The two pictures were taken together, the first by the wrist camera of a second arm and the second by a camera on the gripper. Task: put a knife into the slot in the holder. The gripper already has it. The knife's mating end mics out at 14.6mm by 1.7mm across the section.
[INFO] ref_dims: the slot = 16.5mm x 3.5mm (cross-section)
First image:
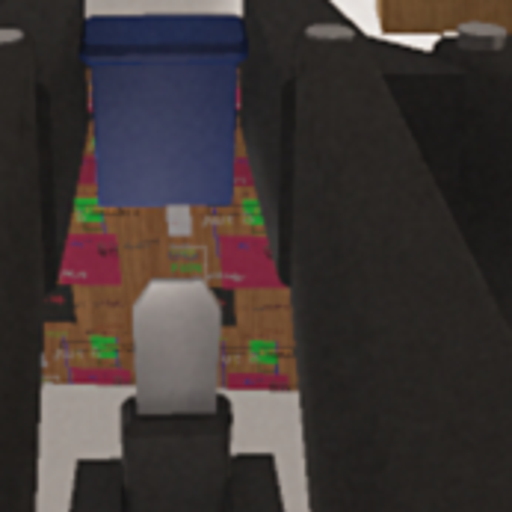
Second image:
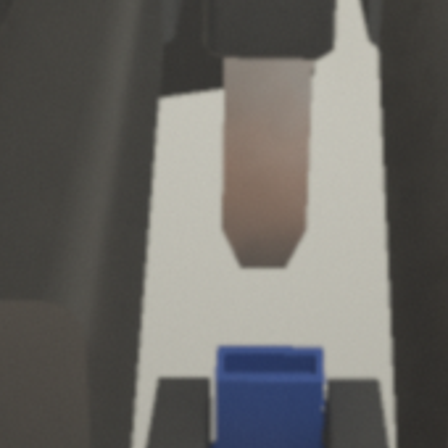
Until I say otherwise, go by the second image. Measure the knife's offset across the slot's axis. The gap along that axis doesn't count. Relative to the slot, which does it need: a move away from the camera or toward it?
toward

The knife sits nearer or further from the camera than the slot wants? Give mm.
Further, 1.5 mm.

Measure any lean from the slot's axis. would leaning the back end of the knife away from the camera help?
no

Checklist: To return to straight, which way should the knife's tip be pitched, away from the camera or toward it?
The tip should be pitched 7° away from the camera.

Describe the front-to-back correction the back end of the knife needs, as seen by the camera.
Leaning toward the camera

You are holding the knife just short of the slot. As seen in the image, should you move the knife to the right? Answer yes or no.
Yes

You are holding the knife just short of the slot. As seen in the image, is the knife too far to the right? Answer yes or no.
No

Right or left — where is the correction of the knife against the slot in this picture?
Right
